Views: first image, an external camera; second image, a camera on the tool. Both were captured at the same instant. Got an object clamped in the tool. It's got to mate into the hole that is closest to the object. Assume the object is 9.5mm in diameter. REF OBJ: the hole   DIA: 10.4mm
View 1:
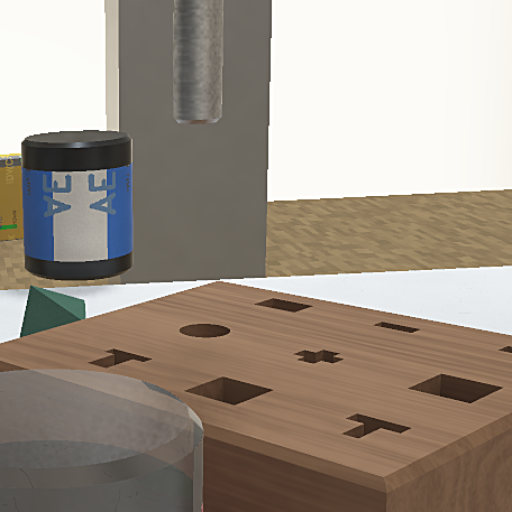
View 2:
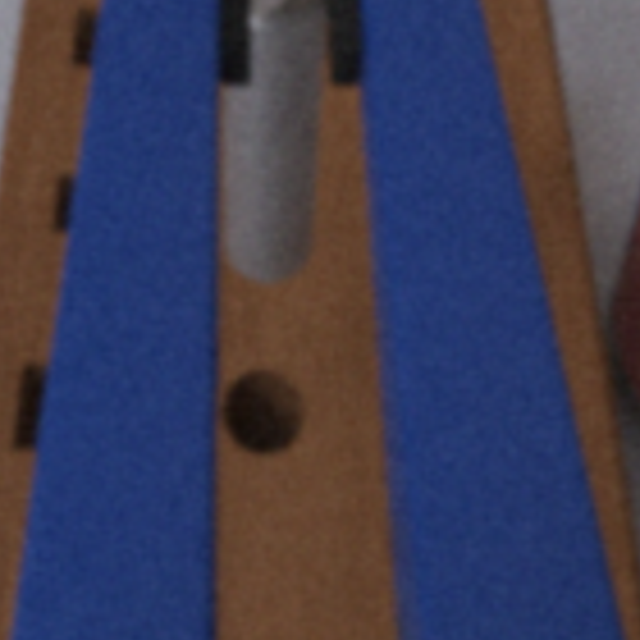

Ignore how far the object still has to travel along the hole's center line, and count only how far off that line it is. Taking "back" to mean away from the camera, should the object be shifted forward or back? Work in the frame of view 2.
back
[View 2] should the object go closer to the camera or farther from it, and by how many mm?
farther from the camera, 2.5 mm
